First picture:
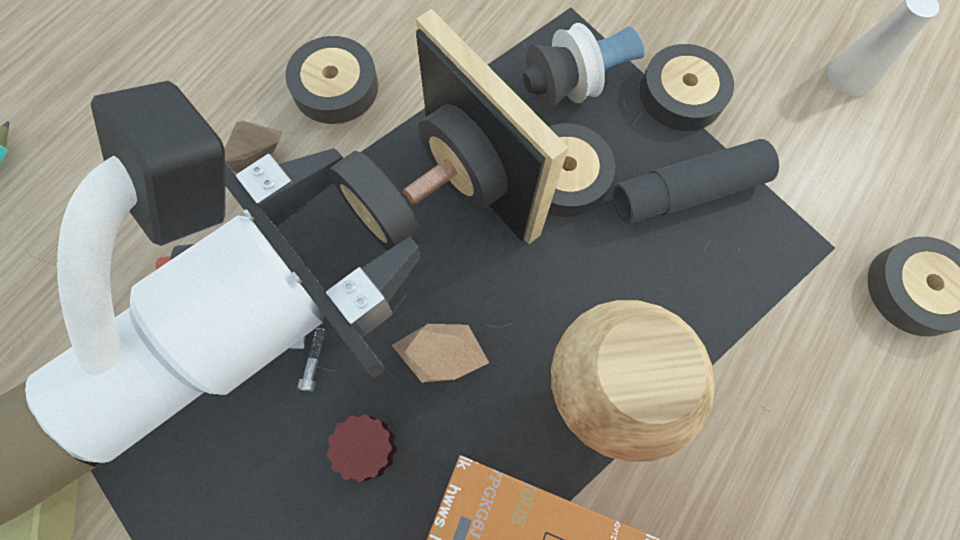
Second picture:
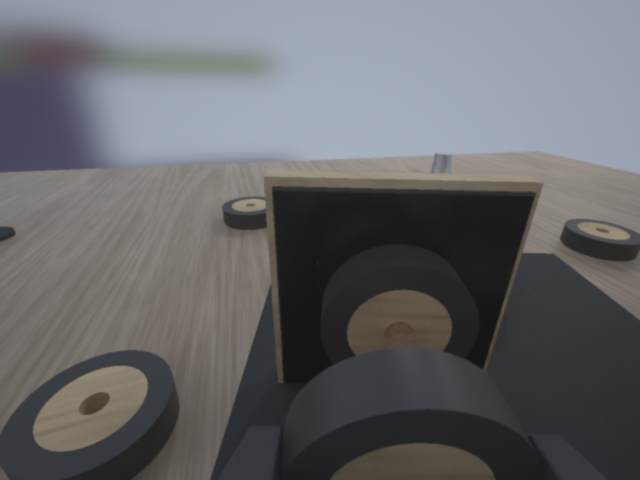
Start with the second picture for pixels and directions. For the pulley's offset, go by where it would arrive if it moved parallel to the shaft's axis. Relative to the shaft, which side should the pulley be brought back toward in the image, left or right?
Right
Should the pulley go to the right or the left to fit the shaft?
It should go to the right.
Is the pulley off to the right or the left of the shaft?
It's off to the left.
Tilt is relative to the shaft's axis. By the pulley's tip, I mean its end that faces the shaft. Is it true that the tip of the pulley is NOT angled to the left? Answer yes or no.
no
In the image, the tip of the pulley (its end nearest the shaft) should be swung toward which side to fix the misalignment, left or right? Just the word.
right
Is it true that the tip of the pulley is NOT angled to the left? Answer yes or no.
no
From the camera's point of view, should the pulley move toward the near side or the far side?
Toward the far side.
